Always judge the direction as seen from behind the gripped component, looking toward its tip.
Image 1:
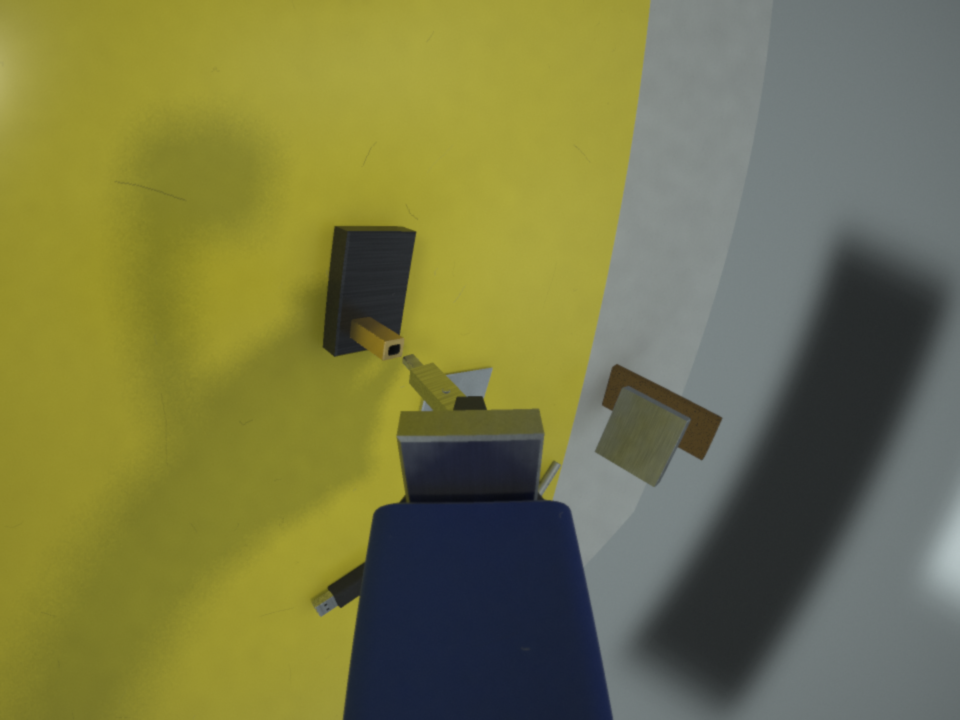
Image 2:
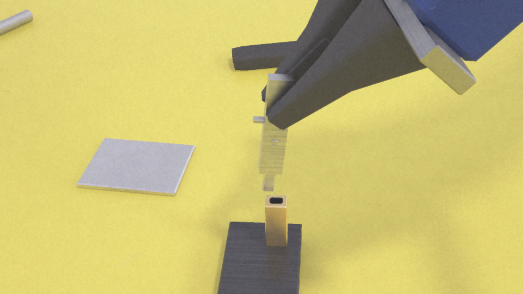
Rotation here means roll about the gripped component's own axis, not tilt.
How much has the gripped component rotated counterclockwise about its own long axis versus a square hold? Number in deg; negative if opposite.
-5
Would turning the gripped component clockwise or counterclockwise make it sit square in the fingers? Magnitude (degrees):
Counterclockwise, 5°
